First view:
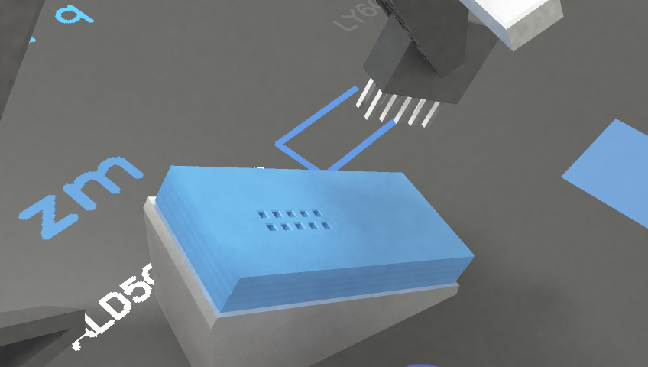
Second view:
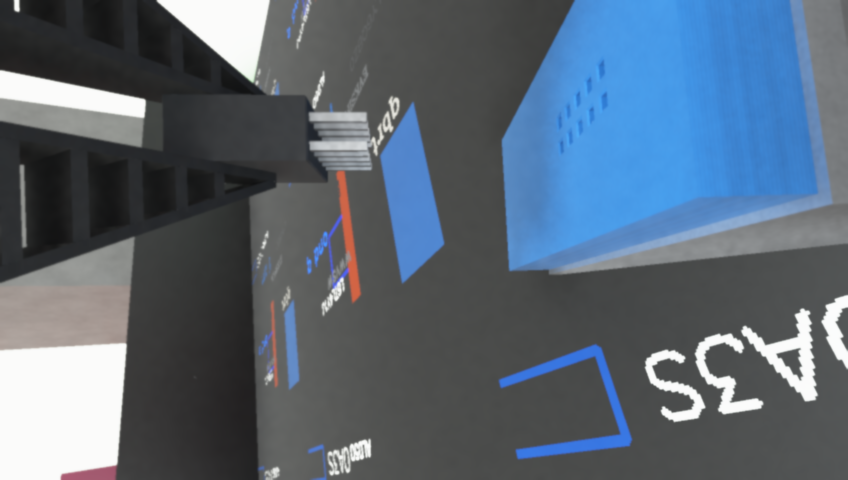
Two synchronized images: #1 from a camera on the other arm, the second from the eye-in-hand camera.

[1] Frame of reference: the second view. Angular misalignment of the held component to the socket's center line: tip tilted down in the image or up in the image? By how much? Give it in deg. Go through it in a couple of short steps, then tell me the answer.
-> Tip at [369, 145]
30 mm back along its center line: [215, 145]
If it were straight, that would be at [218, 149]
The difference has a component of 3.9 px up in the image
At about 5.22 px/mm, that's 3.9 / 5.22 = 0.7 mm
Its rear end leans asin(0.7 / 30) = 1° that way, so its tip points down in the image
Answer: down, 1°
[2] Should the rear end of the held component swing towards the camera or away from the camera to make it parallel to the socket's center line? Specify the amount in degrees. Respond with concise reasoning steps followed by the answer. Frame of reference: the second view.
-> Tip at [369, 145]
30 mm back along its center line: [215, 145]
If it were straight, that would be at [218, 149]
The difference has a component of 2.8 px towards the camera
At about 2.05 px/mm, that's 2.8 / 2.05 = 1.4 mm
Its rear end leans asin(1.4 / 30) = 3° that way, so its tip points away from the camera
Answer: away, 3°
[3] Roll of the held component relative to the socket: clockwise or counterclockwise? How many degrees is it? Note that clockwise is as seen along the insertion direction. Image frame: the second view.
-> clockwise, 7°
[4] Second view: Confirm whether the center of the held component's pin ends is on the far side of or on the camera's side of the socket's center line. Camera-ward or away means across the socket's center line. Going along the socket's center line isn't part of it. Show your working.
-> The second view: tip at [369, 145], socket at [578, 112]
The first view: tip at [392, 116], socket at [295, 219]
Let g be the gap along the axis, d the offset away from the second view's camera, and s the offset downward in the second view
s ≈ 4.9 mm
In the second view it looks 39.5 mm out along the axis: 0.94 g + 0.34 d - 0.01 s = 39.5
In the first view it looks 8.2 mm across the axis (right is positive): 0.88 d - 0.48 s = 8.2
Solving: g = 37.7 mm, d = 12.0 mm
Answer: far side
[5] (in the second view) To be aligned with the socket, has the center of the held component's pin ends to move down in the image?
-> no
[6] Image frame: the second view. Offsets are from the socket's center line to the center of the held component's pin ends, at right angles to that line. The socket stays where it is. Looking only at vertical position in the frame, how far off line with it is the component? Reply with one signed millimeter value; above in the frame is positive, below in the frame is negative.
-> -4.9 mm
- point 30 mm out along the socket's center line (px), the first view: [345, 136]
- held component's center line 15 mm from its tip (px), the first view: [419, 71]
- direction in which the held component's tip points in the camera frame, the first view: [-0.42, 0.75, 0.51]
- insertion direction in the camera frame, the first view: [-0.46, 0.75, 0.48]
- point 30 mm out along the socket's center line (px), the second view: [406, 117]
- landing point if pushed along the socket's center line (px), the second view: [555, 140]
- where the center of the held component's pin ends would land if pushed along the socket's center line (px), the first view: [328, 218]
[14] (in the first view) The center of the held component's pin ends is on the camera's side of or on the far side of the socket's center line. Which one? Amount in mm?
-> far side, 10.3 mm
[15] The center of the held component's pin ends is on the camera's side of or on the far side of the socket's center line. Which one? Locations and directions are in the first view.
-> far side
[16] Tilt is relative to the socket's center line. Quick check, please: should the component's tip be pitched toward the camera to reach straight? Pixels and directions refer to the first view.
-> Yes
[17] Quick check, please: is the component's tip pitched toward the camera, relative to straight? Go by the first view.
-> No
